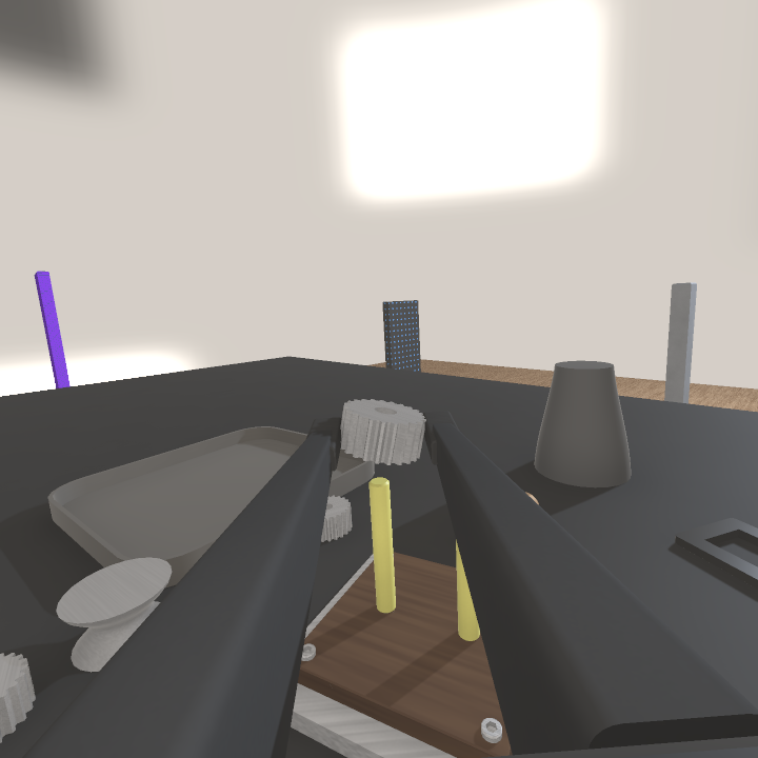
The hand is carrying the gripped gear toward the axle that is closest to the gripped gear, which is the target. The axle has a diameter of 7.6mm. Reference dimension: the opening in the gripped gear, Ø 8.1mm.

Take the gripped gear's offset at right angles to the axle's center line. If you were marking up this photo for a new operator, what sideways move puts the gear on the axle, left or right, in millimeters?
Left, 0.8 mm

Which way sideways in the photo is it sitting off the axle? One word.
right

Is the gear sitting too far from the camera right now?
No

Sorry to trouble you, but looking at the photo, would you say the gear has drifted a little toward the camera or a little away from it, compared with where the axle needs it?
toward

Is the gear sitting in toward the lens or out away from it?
in

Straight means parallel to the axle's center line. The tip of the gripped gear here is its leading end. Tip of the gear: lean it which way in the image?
Right

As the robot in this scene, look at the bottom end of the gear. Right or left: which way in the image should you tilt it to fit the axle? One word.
right

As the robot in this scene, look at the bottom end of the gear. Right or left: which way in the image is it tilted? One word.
left
